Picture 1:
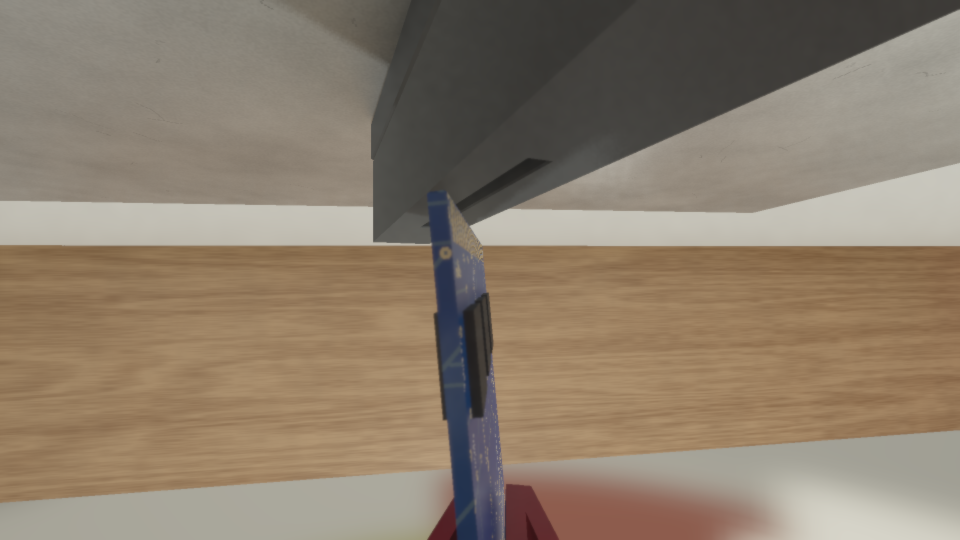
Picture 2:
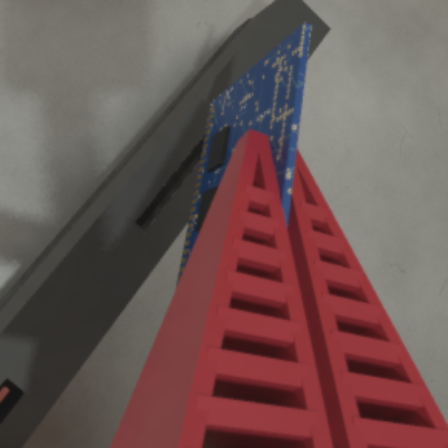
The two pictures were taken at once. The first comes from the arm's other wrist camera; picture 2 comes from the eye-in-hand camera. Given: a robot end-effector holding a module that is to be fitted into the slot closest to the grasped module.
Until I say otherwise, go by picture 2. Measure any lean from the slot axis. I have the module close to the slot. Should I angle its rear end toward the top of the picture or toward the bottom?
Bottom

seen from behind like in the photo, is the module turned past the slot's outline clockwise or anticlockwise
anticlockwise

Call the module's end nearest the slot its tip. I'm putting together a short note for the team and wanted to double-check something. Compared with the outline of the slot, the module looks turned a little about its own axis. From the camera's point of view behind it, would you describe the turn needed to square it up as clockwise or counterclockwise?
Clockwise

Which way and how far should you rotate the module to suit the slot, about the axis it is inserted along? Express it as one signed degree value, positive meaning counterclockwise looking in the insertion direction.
-26.4°

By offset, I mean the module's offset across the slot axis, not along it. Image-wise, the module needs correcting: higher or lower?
Higher

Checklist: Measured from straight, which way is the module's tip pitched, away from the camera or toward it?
The tip is pitched 2.4° away from the camera.

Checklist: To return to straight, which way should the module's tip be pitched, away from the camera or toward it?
The tip should be pitched 2.4° toward the camera.

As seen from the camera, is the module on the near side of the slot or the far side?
near

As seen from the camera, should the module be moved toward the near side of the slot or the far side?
far

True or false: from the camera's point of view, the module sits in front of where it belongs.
True
